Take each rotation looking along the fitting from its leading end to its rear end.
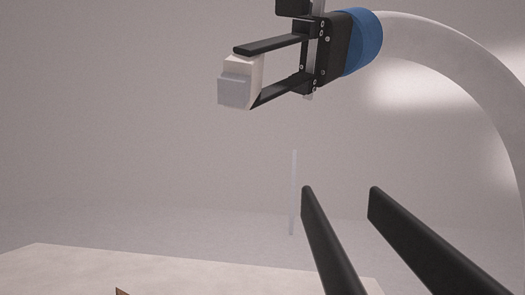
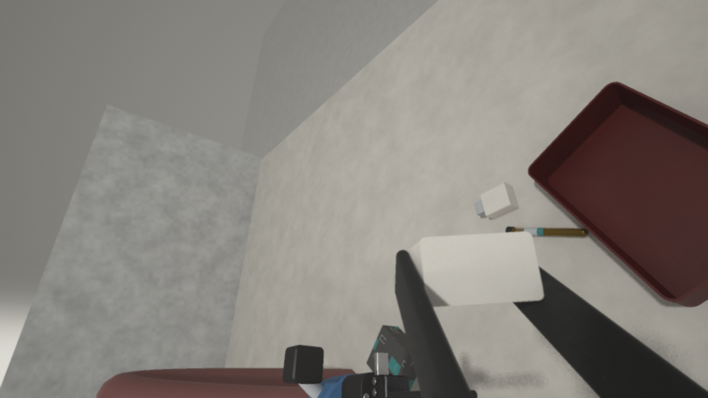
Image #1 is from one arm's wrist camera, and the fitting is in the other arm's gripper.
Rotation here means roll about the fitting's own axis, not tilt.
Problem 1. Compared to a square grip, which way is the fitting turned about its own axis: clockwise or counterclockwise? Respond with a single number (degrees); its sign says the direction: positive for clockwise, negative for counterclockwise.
4
